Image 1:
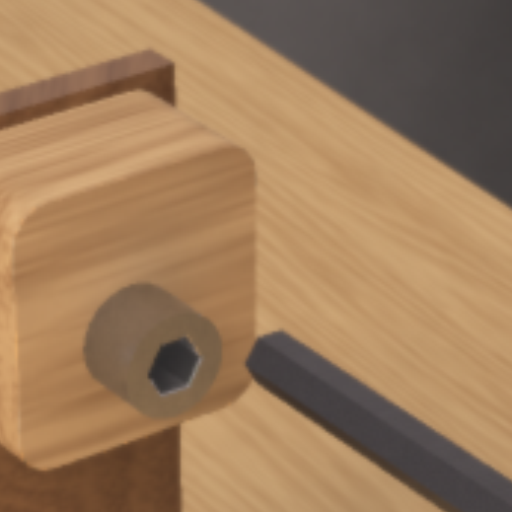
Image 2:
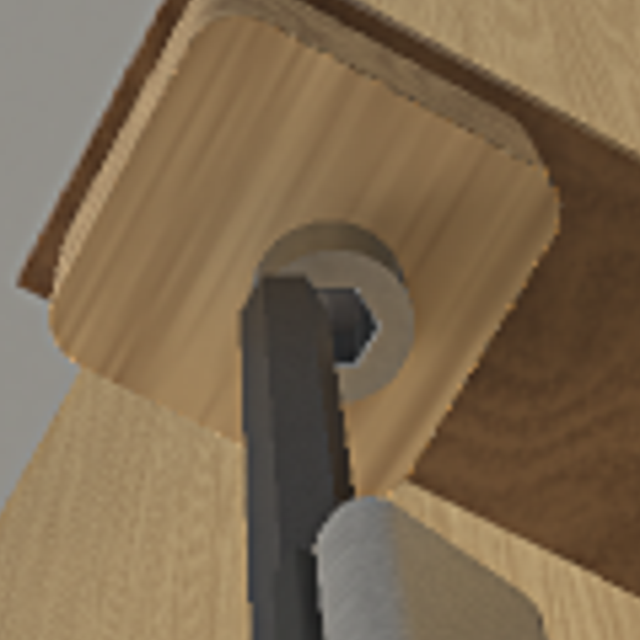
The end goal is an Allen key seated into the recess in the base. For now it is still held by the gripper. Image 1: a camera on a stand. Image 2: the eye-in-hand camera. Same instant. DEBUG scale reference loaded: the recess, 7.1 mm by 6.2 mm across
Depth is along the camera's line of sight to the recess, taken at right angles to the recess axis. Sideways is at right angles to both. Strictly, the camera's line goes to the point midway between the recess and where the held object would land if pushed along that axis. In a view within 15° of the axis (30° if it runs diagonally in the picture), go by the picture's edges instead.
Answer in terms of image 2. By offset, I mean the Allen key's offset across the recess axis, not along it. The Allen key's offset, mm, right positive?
-4 mm

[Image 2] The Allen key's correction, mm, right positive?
4 mm

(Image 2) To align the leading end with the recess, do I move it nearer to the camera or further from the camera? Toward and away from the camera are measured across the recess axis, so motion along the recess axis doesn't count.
Further

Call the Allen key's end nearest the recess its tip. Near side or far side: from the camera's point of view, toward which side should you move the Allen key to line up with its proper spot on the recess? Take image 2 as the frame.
Far side

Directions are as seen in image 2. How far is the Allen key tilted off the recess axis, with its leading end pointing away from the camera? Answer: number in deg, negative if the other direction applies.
0
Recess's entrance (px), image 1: (175, 366)
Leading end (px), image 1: (266, 354)
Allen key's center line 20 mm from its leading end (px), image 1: (380, 430)
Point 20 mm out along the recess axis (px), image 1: (281, 440)
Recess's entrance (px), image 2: (333, 328)
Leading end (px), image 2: (283, 310)
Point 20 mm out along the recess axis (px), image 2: (346, 412)
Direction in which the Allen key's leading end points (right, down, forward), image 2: [-0.03, -0.39, 0.92]
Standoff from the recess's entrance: 13 mm
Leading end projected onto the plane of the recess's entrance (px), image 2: (279, 260)
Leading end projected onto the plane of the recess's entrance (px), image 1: (195, 307)
